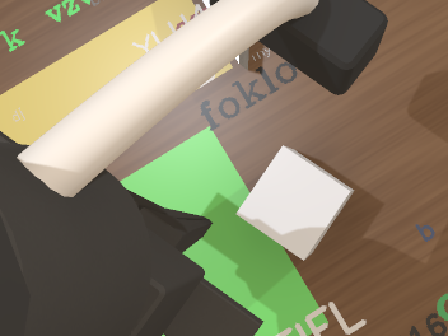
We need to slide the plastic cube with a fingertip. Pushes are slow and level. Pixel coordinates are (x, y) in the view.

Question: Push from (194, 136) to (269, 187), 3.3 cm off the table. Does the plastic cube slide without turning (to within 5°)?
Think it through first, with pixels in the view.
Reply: In the view, it goes mostly right.
The center of mass is at (298, 201). Projected to the push's height, it's at (294, 202).
The push's line passes through the center of mass.
Pushing right, through the center of mass, slides it with almost no turn.
Answer: Yes.
